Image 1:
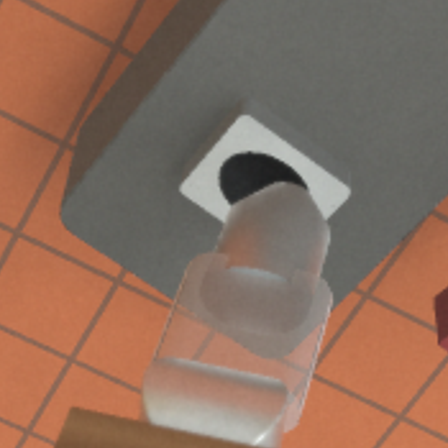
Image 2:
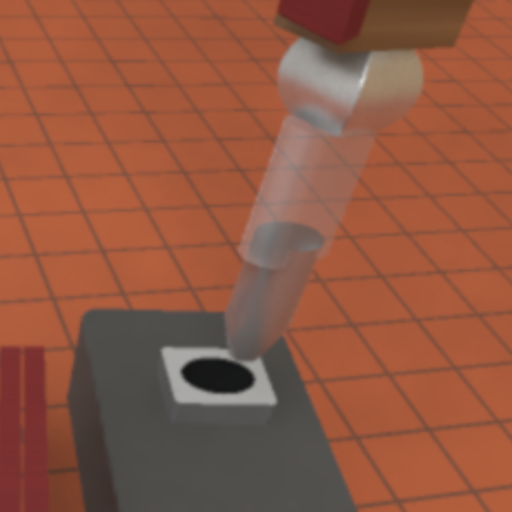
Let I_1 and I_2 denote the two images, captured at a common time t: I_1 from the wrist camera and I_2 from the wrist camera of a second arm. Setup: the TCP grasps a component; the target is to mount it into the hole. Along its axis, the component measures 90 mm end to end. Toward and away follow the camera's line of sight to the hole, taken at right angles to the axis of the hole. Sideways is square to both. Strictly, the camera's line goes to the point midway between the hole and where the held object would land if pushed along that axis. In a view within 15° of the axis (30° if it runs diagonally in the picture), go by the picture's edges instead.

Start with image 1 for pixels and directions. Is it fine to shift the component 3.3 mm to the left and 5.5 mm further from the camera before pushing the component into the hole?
No. Swing the component's rear end 9° to the right and 3° nearer to the camera, pivoting on its tip. Roll it 31° clockwise, as seen from its rear end. Then make that move, and guide it straight in.
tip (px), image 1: (288, 198)
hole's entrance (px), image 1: (264, 190)
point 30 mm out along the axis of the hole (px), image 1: (256, 310)
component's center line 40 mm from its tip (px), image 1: (226, 383)
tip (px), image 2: (244, 354)
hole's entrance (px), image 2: (218, 375)
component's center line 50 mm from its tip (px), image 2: (351, 76)
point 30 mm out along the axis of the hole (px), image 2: (260, 245)
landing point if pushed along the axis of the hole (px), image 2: (228, 398)
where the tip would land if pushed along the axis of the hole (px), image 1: (290, 156)
